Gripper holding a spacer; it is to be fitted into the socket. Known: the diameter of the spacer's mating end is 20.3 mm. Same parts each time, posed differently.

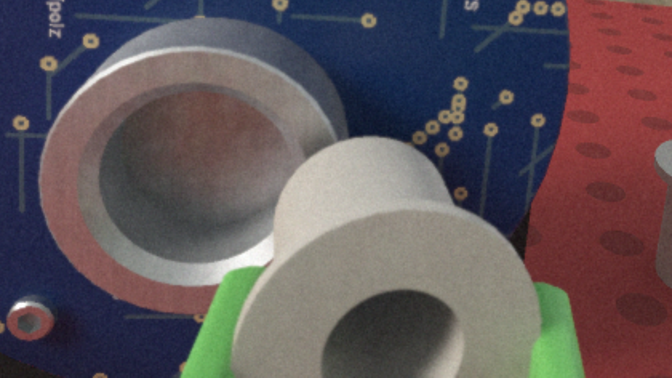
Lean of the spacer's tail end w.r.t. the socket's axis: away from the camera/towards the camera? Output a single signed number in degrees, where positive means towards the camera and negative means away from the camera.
4
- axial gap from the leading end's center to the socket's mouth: 2 mm

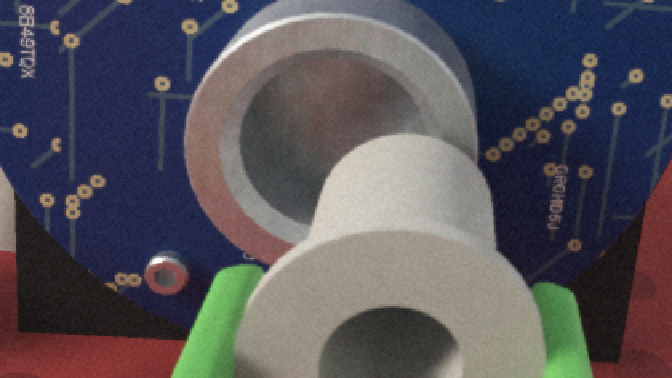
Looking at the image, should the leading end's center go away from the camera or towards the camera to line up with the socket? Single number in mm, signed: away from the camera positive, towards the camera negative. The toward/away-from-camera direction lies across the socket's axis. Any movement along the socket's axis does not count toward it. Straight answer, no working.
-6
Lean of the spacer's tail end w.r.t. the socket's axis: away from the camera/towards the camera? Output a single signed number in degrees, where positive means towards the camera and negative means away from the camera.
0
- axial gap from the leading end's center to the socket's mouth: 1 mm

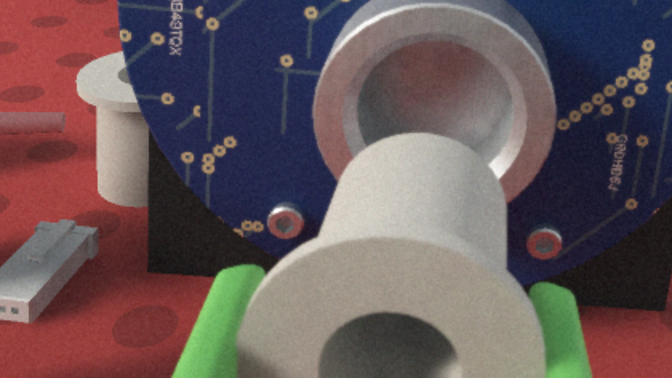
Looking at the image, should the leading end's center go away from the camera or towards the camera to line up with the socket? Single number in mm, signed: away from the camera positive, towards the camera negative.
-2
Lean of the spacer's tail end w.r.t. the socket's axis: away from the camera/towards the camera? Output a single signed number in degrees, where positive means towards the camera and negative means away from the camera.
-1
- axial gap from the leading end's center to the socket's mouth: 19 mm

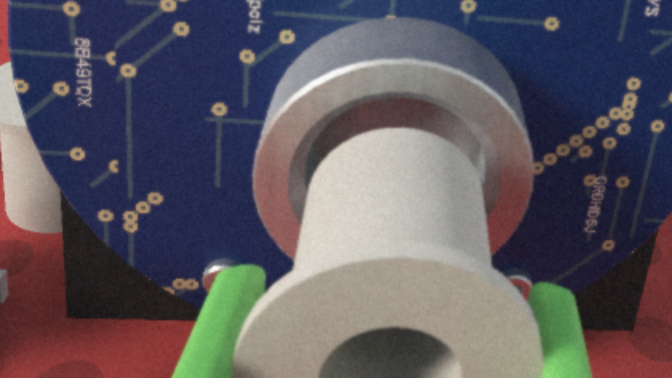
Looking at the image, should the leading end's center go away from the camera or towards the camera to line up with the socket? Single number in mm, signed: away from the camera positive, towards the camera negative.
0
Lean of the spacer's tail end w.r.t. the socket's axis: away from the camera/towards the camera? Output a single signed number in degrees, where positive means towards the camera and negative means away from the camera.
0
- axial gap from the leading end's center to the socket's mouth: 4 mm
